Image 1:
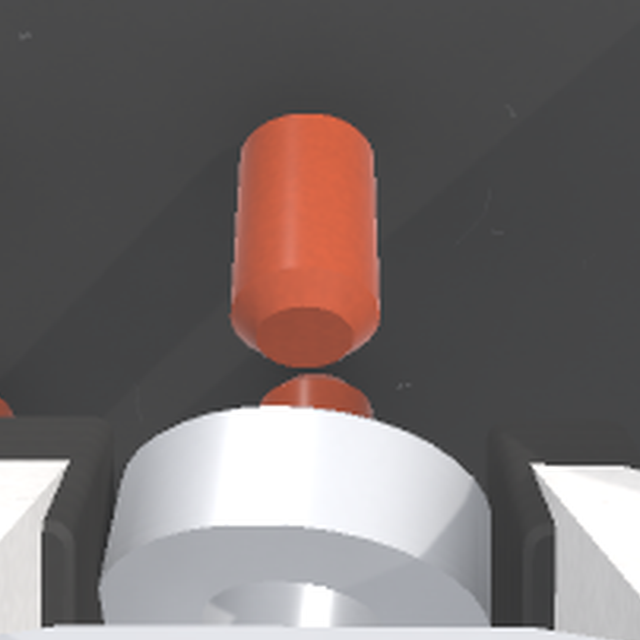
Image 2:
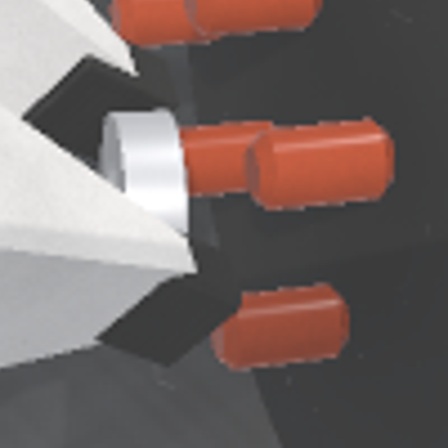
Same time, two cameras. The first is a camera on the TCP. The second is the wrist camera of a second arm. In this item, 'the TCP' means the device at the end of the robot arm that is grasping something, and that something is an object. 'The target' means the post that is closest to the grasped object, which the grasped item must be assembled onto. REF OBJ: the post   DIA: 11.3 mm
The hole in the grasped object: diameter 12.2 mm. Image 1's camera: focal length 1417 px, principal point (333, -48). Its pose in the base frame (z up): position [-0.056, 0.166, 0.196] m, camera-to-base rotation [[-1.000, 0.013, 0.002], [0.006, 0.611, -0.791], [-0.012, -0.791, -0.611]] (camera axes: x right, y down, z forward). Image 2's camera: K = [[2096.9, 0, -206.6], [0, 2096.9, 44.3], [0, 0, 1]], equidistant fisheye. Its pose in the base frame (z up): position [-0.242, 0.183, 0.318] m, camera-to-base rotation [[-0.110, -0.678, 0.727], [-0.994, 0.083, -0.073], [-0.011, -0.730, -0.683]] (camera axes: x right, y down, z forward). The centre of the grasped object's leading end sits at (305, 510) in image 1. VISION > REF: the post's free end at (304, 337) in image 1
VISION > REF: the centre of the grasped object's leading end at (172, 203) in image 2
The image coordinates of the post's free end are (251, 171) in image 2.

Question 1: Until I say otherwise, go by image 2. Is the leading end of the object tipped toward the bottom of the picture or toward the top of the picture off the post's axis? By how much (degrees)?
2.9 deg down
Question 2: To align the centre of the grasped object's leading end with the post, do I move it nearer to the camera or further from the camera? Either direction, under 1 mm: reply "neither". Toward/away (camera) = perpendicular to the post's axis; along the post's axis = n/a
Nearer
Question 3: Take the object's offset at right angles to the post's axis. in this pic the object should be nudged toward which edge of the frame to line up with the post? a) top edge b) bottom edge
a
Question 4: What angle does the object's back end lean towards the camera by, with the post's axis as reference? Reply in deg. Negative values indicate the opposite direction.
-4.7
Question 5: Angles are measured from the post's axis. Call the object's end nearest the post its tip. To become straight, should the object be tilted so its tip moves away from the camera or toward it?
It should be tilted so its tip moves away from the camera.
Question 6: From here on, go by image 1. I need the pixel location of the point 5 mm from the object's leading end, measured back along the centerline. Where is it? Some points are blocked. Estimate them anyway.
(298, 578)
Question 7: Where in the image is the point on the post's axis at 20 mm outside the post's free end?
(301, 598)
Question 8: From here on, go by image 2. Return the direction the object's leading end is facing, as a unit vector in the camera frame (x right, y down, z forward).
[1.00, -0.04, -0.01]
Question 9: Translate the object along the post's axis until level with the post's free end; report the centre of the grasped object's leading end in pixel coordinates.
(246, 196)
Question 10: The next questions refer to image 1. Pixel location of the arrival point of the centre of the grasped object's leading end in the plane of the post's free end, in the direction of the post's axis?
(306, 378)
